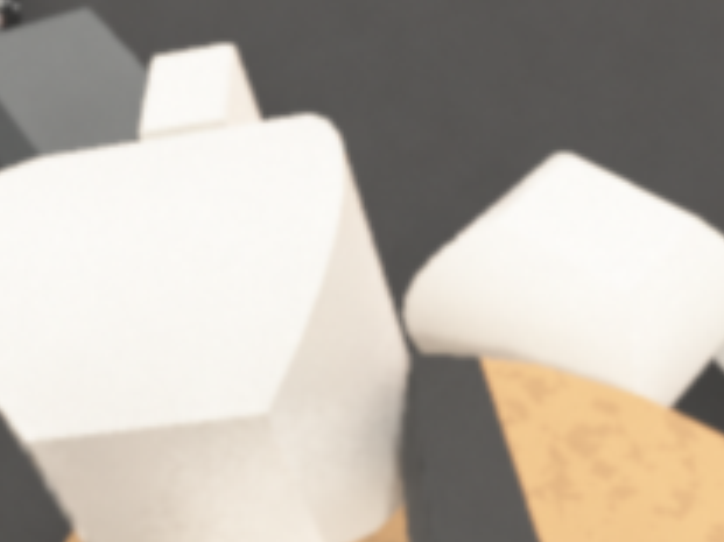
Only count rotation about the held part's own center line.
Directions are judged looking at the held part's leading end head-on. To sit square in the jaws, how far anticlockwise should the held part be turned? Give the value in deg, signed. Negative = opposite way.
16.7
